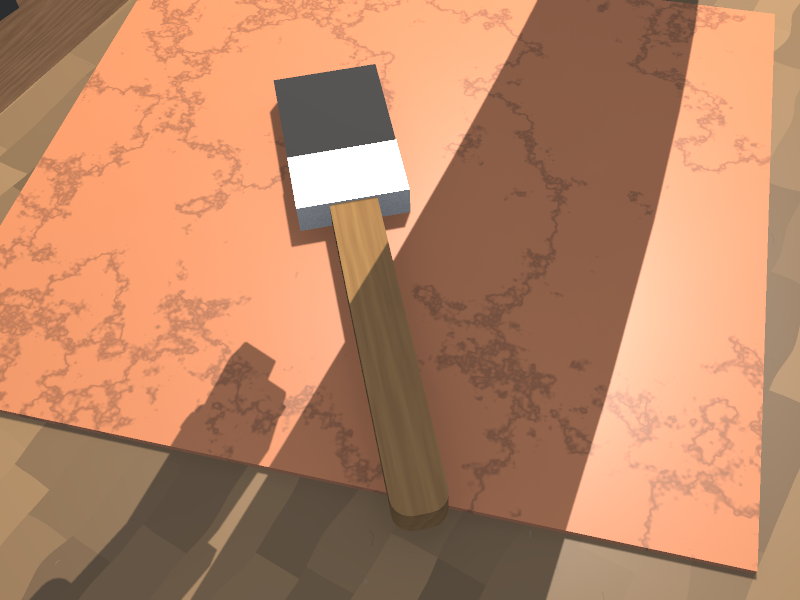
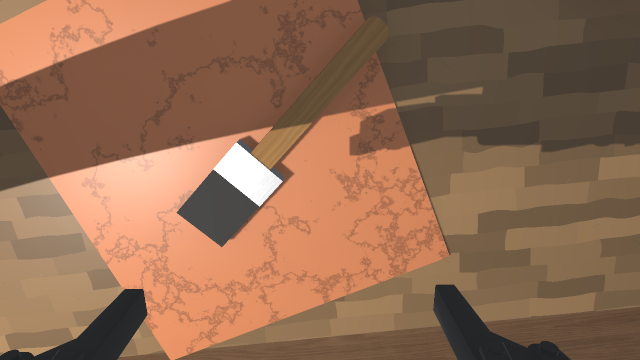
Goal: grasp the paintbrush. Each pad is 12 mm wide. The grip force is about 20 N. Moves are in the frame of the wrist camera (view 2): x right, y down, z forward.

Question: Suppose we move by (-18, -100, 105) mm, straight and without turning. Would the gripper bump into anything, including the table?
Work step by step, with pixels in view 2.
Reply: Path of the gripper's tip: (290, 300) to (275, 97)
Height above the table: 148 mm to 18 mm
Nothing is in the way.
Answer: No.
